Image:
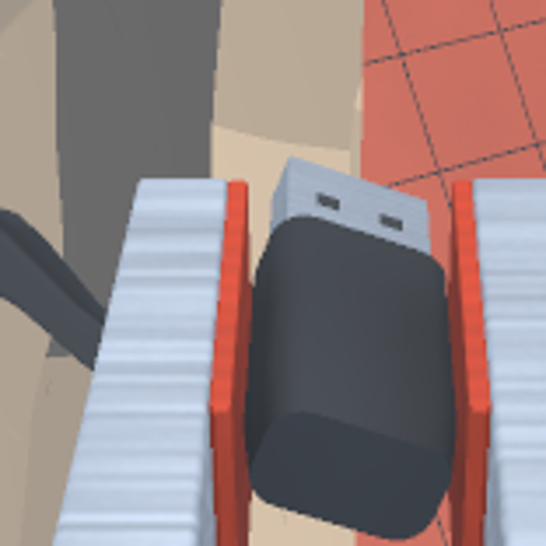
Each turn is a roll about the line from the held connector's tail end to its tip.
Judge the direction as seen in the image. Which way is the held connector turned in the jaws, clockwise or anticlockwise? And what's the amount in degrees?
clockwise, 20.9°
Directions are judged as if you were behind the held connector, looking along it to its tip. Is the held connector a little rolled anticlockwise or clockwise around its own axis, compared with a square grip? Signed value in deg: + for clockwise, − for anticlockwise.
20.9
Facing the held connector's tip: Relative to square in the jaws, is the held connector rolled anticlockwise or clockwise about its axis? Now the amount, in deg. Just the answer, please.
anticlockwise, 20.9°
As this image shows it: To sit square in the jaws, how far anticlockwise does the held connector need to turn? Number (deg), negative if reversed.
20.9
